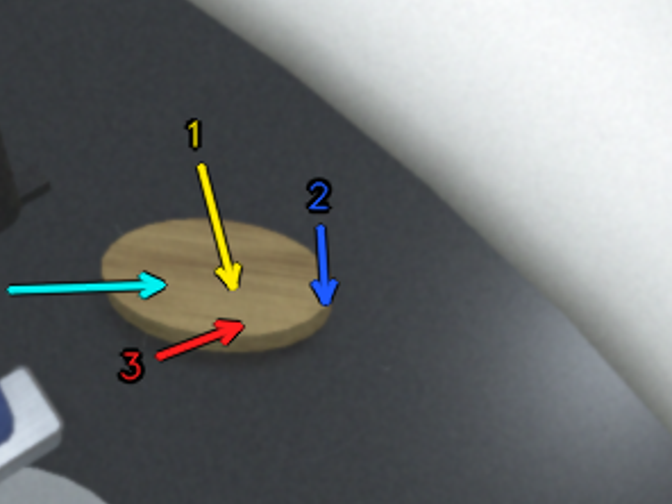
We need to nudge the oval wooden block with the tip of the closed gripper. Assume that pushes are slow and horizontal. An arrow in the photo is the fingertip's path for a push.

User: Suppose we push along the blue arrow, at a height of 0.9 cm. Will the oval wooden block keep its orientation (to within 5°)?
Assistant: No
